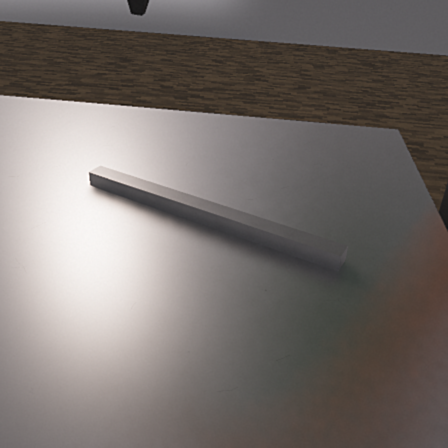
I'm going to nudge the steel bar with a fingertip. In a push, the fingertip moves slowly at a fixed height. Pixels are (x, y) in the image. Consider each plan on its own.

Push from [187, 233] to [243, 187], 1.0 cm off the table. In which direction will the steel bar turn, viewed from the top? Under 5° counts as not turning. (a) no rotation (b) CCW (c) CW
b

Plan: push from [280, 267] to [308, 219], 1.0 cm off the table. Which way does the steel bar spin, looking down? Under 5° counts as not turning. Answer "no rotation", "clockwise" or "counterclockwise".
counterclockwise

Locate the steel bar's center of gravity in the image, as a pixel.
[205, 212]

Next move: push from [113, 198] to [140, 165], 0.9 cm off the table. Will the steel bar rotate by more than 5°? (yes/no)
yes

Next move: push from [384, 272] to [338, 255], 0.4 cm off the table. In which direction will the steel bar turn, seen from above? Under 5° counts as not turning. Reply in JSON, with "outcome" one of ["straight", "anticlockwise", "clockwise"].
{"outcome": "straight"}

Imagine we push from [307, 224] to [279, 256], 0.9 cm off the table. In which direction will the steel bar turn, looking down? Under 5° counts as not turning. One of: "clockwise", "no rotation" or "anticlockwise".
clockwise

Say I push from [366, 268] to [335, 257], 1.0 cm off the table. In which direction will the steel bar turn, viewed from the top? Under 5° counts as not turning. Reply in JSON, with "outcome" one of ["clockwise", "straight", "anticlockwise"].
{"outcome": "straight"}

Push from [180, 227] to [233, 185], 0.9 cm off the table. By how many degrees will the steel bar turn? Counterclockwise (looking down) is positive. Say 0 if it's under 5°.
-25

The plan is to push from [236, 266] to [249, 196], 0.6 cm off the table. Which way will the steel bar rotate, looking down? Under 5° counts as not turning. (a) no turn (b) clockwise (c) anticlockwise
c

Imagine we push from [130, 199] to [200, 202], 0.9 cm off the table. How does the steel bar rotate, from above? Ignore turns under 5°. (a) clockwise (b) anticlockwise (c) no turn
a

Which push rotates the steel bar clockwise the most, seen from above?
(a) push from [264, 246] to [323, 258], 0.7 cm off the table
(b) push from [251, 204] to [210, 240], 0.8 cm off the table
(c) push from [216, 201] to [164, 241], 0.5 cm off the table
(b)
